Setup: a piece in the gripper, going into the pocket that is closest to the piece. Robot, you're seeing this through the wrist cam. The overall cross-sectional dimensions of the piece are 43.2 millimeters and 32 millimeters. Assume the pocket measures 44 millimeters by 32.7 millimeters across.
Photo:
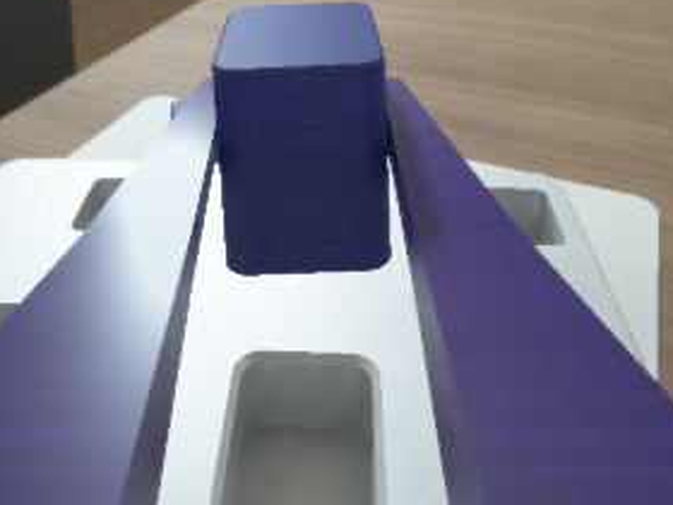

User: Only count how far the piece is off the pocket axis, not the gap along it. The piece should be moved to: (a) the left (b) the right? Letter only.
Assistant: a
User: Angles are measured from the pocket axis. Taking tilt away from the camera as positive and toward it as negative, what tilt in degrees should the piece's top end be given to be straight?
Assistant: -5°
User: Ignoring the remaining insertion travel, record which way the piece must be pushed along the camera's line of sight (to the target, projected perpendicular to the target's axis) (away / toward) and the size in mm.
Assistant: Toward, 3 mm
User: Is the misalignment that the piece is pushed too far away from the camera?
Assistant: Yes
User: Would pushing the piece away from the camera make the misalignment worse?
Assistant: Yes
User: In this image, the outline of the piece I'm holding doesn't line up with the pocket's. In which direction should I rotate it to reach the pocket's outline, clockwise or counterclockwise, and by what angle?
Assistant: Clockwise, 3°.
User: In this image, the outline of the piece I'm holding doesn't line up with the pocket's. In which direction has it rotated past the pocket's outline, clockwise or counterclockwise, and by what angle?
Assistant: Counterclockwise, 3°.
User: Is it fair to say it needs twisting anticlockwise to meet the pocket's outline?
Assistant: No
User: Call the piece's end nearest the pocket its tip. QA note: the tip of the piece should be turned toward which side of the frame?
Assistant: Left
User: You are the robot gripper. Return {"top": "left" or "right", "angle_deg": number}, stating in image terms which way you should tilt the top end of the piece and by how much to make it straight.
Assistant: {"top": "right", "angle_deg": 3}
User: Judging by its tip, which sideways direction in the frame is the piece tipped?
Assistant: Right
